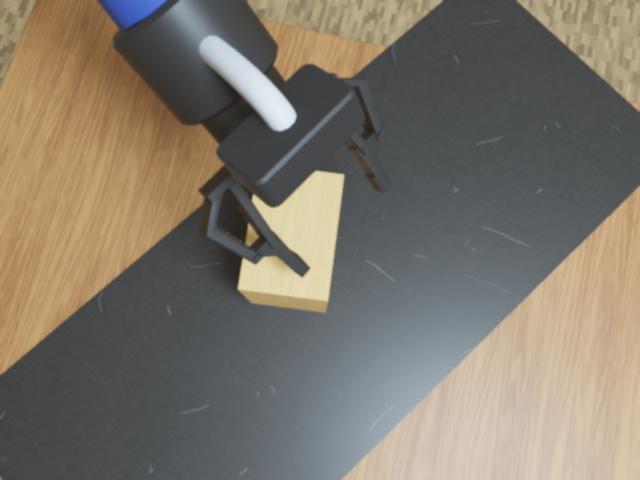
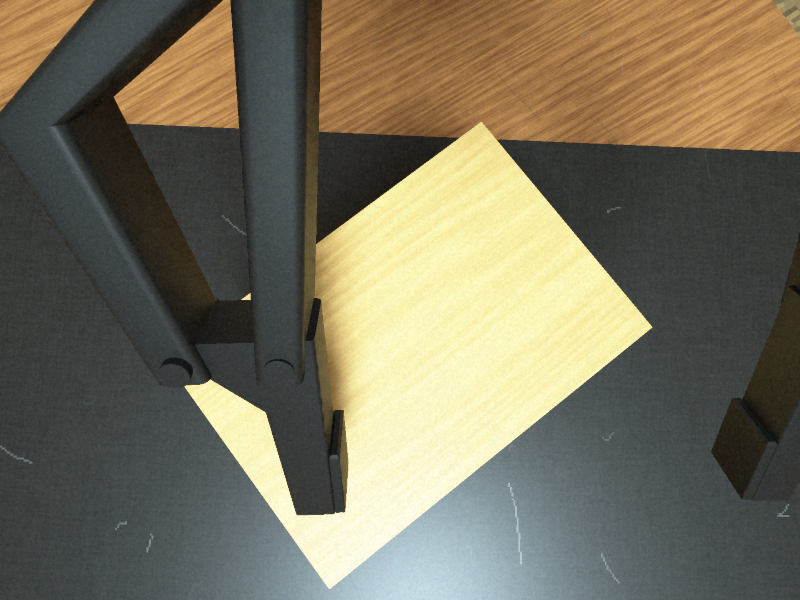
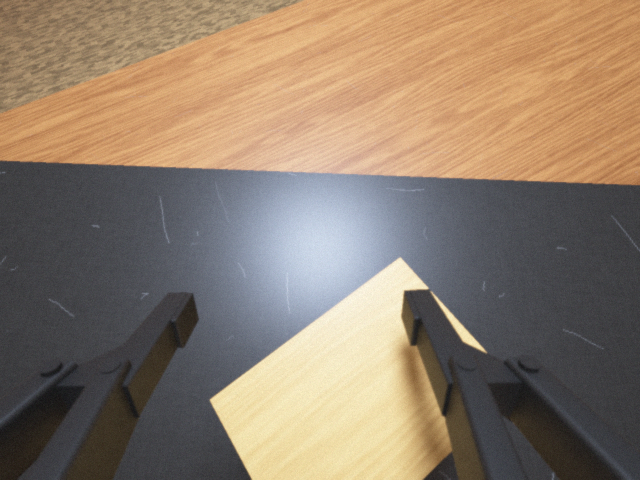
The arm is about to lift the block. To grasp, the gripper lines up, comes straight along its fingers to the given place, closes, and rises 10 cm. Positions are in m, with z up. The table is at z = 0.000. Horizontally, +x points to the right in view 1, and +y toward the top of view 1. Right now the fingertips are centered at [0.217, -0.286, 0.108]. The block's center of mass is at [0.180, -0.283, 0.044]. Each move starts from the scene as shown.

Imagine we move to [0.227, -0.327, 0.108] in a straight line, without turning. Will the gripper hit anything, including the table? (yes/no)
no

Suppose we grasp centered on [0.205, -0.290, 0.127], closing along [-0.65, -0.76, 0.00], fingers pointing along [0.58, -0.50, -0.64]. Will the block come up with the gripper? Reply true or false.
false

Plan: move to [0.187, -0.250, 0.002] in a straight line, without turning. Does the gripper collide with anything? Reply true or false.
true

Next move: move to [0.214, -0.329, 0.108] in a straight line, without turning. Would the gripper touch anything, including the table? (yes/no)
no

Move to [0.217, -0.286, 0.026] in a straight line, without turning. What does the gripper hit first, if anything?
The block

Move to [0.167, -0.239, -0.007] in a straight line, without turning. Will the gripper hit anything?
Yes.
